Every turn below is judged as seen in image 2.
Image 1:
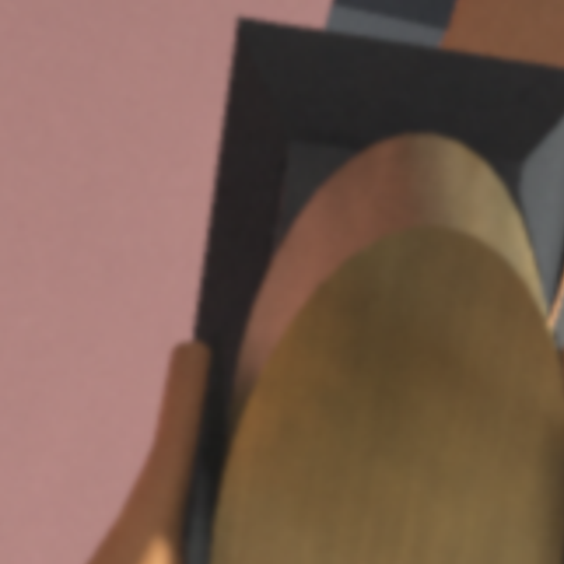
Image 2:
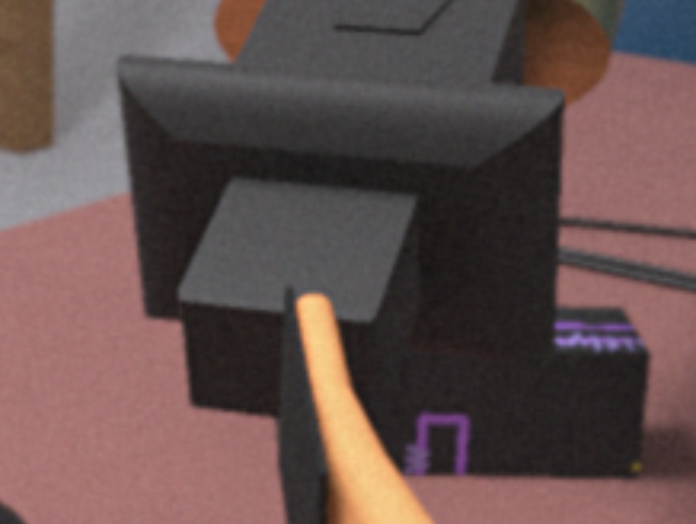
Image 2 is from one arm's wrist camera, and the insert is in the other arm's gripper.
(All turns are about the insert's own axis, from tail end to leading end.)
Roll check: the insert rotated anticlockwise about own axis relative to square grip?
Yes
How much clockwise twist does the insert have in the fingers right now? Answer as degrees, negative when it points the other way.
-9
